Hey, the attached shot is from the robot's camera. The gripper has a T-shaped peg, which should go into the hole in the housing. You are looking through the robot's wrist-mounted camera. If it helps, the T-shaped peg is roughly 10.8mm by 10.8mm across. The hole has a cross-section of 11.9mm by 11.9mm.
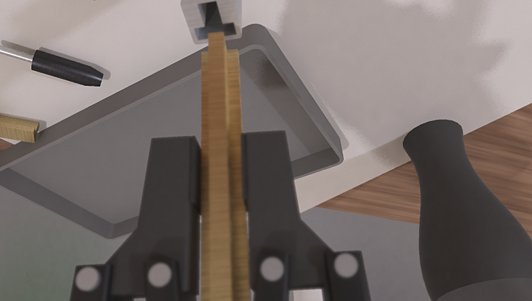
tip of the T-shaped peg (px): [218, 45]
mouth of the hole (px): [212, 20]
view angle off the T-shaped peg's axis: 48.9°
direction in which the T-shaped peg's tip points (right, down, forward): [-0.07, -0.89, 0.45]
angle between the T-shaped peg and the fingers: 4.1°
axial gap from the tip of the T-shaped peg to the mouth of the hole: 5 mm
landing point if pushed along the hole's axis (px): [219, 34]

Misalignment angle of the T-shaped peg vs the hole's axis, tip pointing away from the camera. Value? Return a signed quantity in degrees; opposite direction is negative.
-10.8

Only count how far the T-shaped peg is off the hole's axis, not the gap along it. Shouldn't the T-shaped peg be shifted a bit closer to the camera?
Yes

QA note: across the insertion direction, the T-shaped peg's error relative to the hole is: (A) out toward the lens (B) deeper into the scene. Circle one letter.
B

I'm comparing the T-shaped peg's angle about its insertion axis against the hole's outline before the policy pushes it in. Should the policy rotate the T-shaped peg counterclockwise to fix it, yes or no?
Yes.

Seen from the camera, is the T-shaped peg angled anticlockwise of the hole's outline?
No

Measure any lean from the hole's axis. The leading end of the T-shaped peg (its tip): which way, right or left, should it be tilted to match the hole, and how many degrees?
Right, 3.5°
